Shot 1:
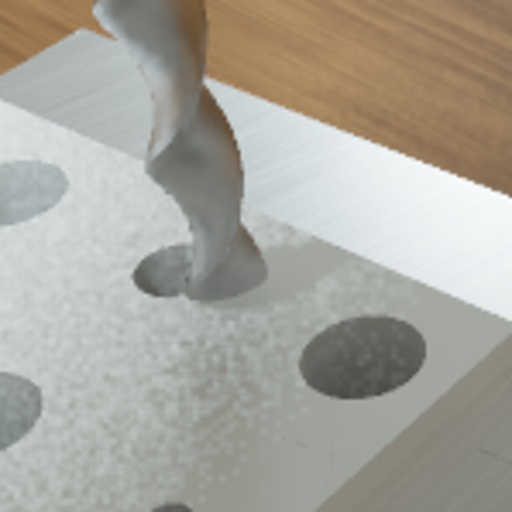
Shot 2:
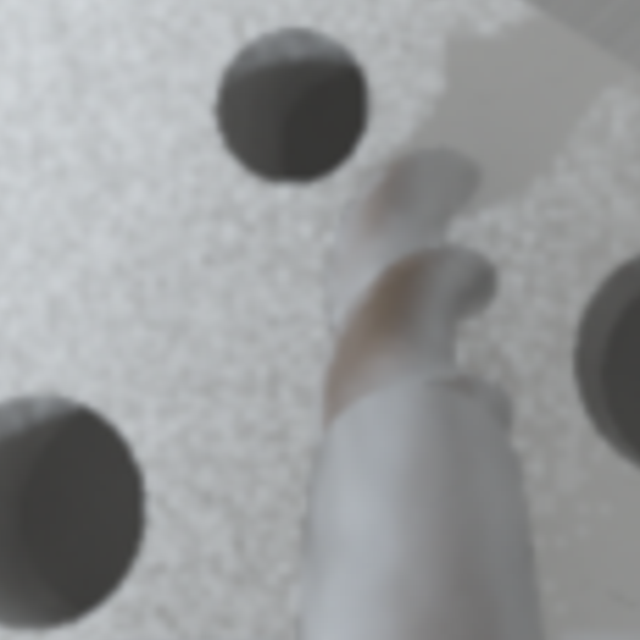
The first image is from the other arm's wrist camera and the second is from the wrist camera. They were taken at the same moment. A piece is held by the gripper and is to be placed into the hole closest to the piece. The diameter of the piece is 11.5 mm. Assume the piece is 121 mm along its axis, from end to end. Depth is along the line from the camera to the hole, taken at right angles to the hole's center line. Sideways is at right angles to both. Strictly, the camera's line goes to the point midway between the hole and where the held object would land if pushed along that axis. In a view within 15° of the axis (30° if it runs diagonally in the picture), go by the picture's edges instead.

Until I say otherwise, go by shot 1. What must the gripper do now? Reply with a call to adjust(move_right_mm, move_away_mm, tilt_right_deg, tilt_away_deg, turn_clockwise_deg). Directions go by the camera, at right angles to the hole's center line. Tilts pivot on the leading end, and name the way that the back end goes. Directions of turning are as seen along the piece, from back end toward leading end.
adjust(-5.9, 10.4, 0, 19, 0)
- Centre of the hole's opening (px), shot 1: [176, 270]
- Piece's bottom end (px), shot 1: [226, 282]
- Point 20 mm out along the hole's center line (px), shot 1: [141, 154]
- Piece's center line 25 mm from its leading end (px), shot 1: [196, 176]
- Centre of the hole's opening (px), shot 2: [292, 105]
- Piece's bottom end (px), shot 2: [410, 199]
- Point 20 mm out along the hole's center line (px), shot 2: [247, 73]
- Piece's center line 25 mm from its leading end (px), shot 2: [412, 286]
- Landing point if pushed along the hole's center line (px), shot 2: [416, 204]
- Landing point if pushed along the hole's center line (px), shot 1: [232, 303]
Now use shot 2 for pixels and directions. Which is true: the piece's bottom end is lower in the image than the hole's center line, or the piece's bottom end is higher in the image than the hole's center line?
Lower
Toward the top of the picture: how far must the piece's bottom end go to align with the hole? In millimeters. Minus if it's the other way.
7
